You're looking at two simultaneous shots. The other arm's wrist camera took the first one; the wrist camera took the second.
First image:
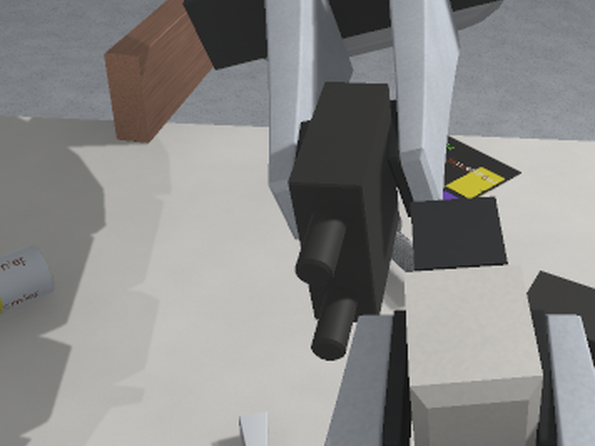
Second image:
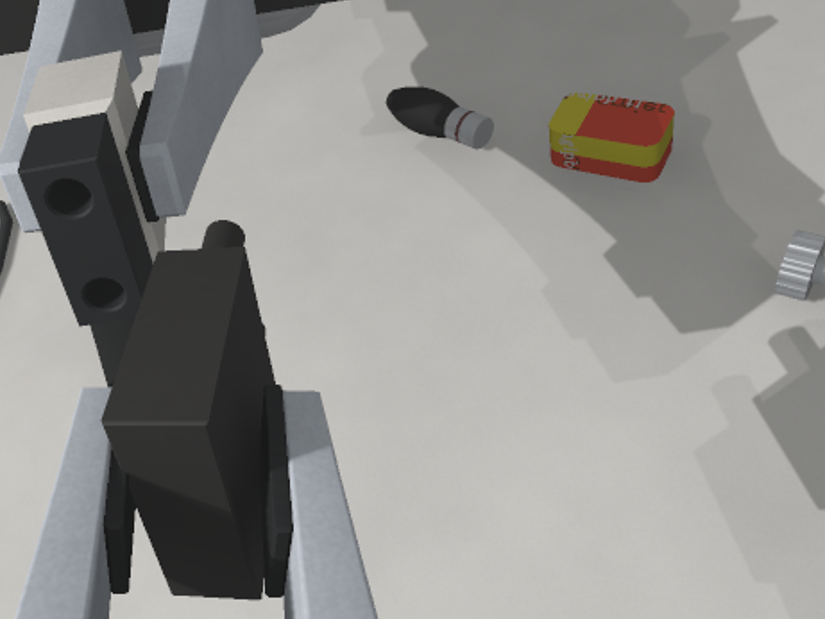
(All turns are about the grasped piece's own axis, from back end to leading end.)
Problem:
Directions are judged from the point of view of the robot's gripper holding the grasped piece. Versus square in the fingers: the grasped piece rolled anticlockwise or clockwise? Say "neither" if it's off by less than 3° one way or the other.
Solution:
anticlockwise
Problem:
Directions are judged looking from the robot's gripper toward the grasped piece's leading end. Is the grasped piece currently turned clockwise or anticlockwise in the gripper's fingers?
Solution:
anticlockwise
